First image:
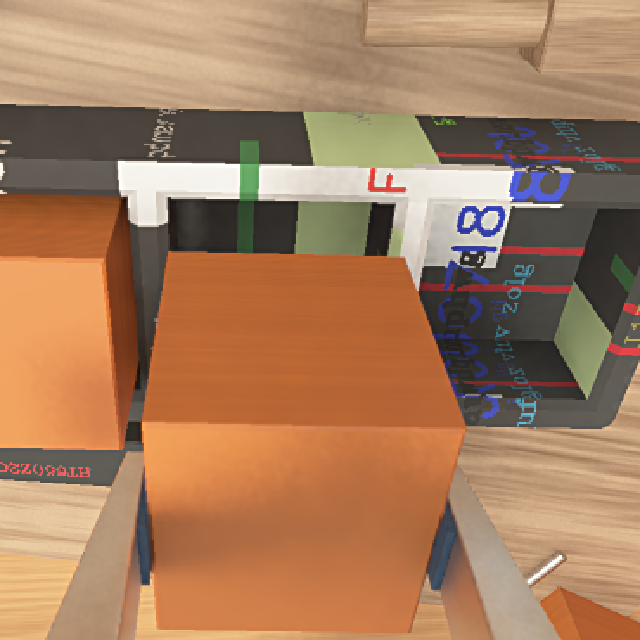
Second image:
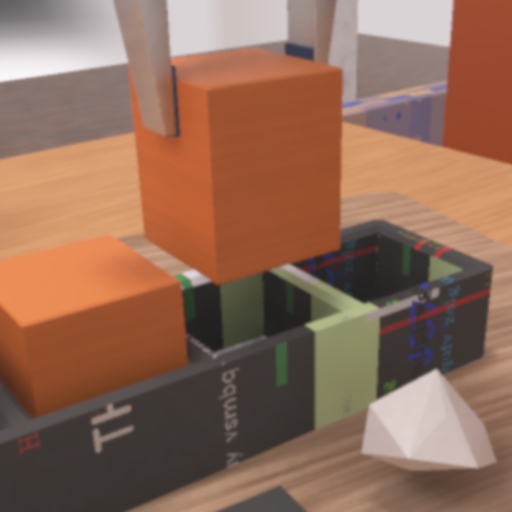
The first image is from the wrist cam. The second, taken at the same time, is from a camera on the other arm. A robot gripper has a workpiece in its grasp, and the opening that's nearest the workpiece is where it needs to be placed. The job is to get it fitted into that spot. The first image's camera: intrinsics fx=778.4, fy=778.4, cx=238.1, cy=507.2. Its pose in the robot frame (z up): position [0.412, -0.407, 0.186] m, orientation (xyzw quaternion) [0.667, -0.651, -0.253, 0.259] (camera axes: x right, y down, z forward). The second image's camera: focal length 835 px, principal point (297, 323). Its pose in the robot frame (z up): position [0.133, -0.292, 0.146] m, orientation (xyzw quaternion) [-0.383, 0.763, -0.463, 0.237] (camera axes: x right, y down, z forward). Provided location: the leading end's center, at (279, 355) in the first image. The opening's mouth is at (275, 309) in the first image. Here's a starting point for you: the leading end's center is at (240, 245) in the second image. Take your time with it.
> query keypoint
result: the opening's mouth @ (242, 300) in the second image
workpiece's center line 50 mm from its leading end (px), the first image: (292, 532)
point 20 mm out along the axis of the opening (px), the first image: (279, 359)
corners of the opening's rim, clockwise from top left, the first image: (166, 201), (397, 207), (366, 399), (173, 395)
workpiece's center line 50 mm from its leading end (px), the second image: (233, 73)
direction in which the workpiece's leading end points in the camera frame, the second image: [0.01, 0.89, 0.46]
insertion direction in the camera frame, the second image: [0.01, 0.89, 0.46]
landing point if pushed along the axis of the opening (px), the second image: (243, 300)
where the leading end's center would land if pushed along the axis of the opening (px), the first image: (276, 309)

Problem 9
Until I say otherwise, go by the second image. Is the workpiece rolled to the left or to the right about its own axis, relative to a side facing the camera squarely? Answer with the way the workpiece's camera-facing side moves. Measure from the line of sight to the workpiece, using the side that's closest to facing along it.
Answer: right

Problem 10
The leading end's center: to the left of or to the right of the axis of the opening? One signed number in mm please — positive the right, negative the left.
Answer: 0.1
